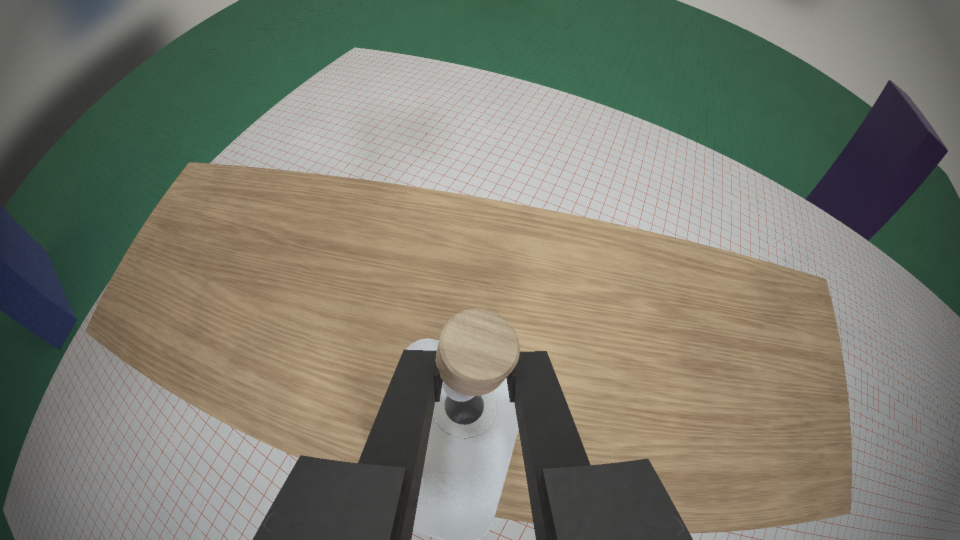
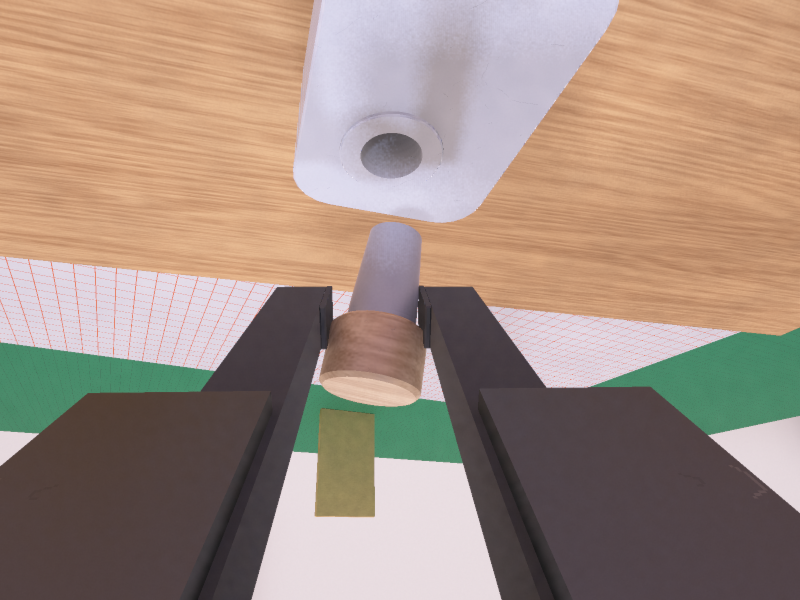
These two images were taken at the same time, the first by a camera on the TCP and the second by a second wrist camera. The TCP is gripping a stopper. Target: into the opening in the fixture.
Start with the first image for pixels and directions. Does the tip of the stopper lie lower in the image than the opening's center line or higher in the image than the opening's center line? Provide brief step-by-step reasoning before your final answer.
Tip at [460, 384], opening at [464, 405]
Gap along the axis ≈ 24.8 mm
Pushed straight in, it lands at [462, 398]
Its miss has a component of 7.2 px up in the image
Scale that way ≈ 2.22 px/mm
Offset = 7.2 / 2.22 = 3.2 mm
=> Higher
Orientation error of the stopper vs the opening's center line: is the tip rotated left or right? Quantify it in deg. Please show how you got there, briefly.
Tip at [460, 384]
30 mm back along its center line: [474, 357]
If it were straight, that would be at [457, 359]
The difference has a component of 16.5 px right
At about 3.33 px/mm, that's 16.5 / 3.33 = 5.0 mm
Its back end leans asin(5.0 / 30) = 10° that way, so its tip points left
=> 10° left
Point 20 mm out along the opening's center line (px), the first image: [462, 395]
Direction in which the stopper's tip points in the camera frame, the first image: [-0.18, 0.54, 0.82]
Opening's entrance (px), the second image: [391, 156]
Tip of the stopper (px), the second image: [395, 237]
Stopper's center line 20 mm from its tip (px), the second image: [383, 306]
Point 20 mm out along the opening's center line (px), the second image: [392, 215]
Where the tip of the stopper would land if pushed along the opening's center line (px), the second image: [393, 165]
